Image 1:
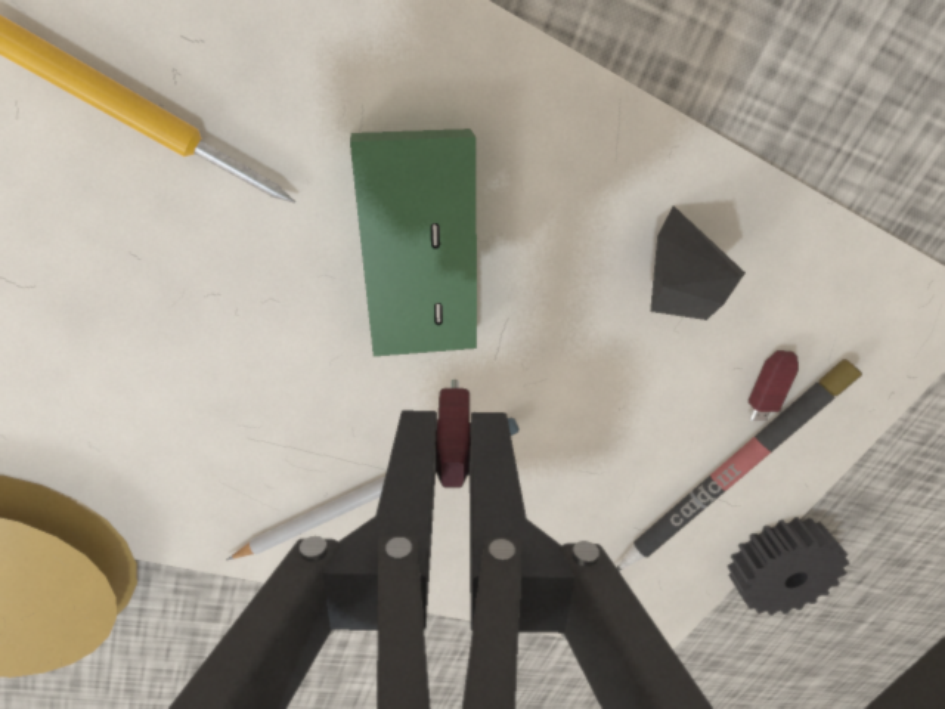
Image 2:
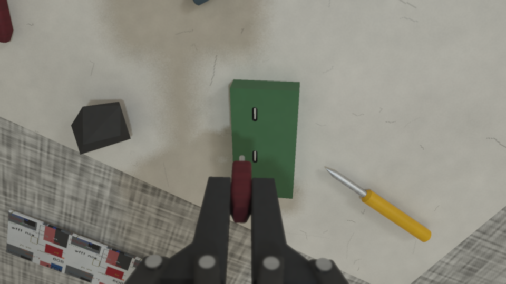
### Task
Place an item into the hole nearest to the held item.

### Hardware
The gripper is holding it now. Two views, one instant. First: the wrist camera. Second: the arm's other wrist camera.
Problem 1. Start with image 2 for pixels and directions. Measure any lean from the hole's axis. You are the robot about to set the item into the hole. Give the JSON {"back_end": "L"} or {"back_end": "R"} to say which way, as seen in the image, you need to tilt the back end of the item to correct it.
{"back_end": "L"}
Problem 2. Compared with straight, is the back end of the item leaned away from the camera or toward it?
Toward the camera
